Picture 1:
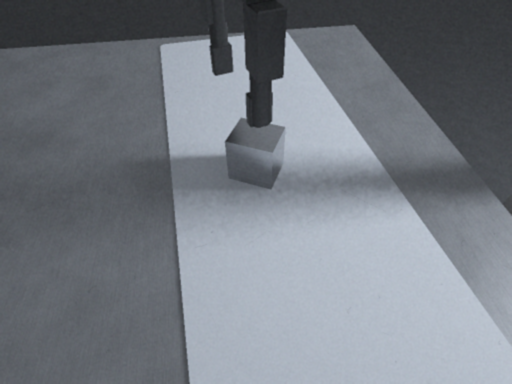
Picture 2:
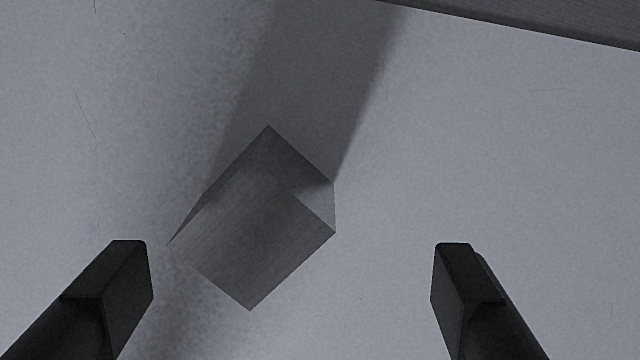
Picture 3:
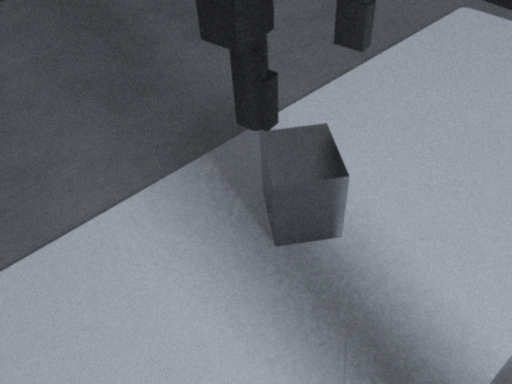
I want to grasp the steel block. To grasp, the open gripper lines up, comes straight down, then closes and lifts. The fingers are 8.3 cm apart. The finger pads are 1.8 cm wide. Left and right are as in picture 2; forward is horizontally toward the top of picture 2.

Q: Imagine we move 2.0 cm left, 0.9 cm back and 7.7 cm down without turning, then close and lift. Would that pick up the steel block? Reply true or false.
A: true

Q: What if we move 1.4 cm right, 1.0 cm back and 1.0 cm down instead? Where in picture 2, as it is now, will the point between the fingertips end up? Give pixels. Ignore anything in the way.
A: (336, 283)

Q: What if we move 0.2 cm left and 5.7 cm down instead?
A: (296, 198)

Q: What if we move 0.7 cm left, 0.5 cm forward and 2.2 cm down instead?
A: (275, 223)

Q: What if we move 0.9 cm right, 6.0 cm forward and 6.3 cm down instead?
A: (323, 47)

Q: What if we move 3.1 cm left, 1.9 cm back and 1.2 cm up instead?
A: (180, 349)

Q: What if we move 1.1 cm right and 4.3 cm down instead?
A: (326, 212)

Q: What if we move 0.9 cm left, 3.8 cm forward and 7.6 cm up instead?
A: (143, 342)

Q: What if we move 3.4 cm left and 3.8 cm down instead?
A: (208, 216)
